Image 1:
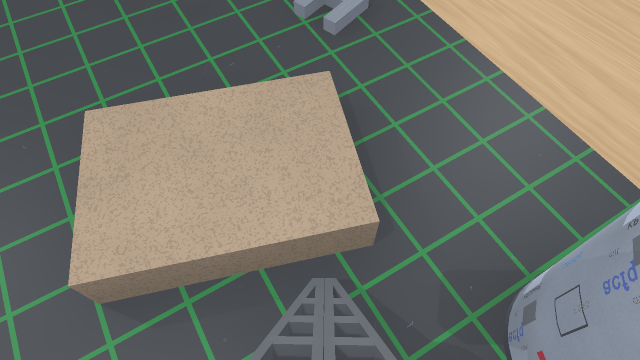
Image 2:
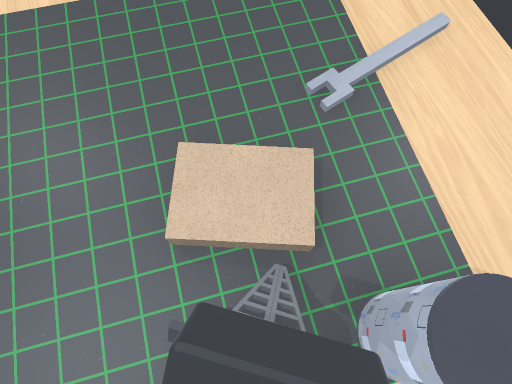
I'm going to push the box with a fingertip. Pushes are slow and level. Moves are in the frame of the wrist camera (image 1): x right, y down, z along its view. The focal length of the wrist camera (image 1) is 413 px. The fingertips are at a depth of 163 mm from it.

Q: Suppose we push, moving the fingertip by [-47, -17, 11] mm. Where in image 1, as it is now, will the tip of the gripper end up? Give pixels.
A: [211, 241]

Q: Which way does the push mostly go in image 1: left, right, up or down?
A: left

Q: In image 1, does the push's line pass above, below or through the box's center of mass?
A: Below it

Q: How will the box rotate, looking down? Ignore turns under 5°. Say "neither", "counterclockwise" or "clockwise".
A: clockwise
